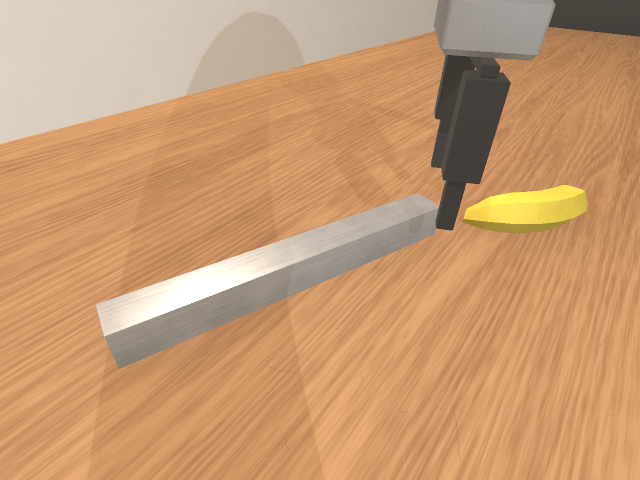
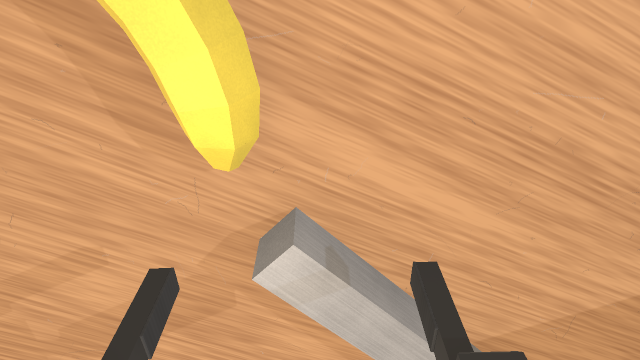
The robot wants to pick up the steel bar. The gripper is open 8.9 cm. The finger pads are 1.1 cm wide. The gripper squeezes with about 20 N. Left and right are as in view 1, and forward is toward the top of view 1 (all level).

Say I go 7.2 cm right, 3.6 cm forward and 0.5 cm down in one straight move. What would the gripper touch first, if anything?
Nothing
